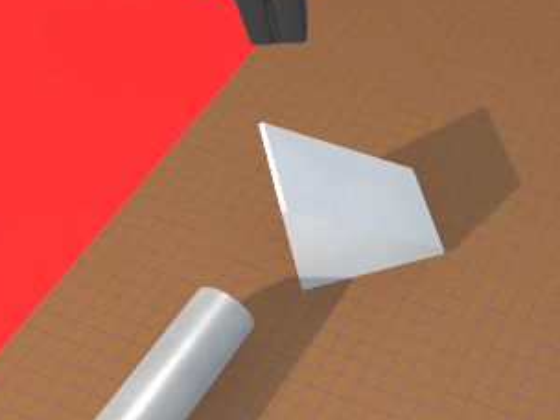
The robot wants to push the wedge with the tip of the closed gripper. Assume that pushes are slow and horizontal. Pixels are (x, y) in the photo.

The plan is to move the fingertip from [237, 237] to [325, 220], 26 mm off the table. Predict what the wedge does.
It slides, and turns counterclockwise by about 30° (seen from above).
